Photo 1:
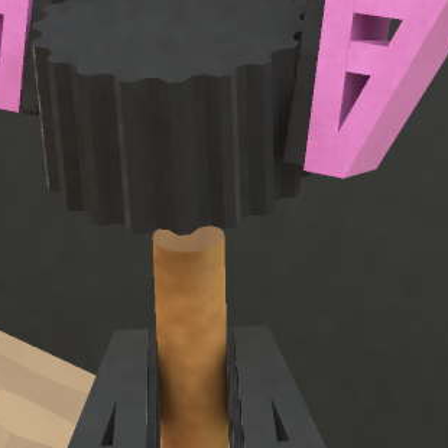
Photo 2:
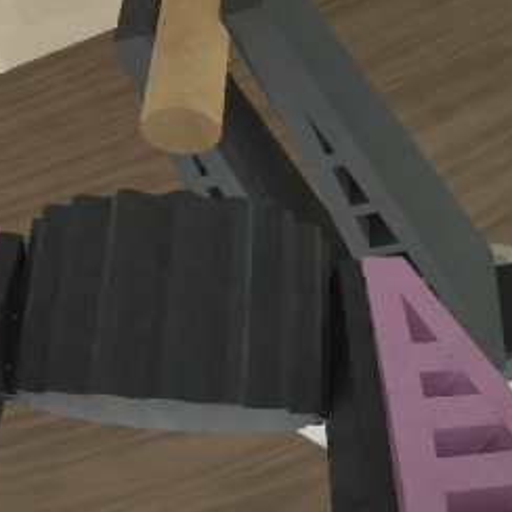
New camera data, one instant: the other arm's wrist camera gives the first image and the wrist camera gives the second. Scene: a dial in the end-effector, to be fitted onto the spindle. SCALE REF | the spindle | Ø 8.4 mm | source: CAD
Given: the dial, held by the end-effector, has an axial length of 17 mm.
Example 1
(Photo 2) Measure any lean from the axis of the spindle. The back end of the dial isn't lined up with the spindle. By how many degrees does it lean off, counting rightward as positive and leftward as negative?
+2°
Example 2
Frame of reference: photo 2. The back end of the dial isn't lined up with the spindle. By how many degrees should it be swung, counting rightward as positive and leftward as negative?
-2°
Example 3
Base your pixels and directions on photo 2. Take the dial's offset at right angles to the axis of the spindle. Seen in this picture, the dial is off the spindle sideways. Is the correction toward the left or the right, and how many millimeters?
Toward the left, 1.4 mm
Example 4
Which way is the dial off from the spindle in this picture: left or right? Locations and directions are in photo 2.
right
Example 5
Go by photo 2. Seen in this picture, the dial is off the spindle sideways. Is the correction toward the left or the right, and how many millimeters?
Toward the left, 1.4 mm
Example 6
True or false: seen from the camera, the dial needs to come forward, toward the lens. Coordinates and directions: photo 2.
True
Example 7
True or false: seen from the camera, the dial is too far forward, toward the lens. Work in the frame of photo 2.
False
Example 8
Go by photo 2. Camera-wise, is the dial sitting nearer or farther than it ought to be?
farther
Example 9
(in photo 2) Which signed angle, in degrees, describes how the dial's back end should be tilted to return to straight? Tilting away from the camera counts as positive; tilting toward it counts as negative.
-7°
